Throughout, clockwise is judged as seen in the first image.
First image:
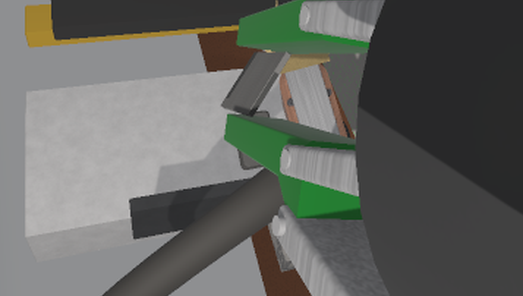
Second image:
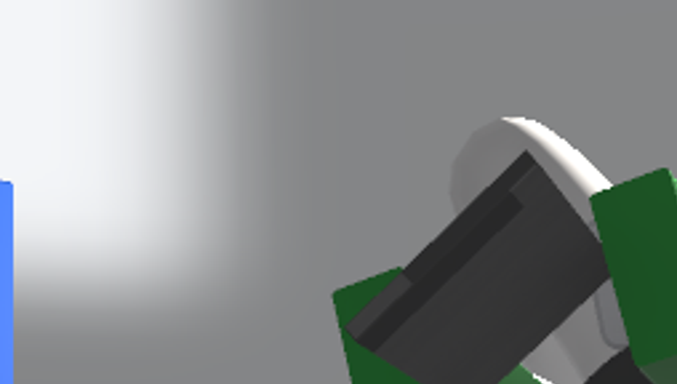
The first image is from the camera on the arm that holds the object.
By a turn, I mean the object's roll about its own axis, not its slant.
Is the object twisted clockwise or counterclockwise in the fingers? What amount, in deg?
26° clockwise
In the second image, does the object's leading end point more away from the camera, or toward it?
Toward
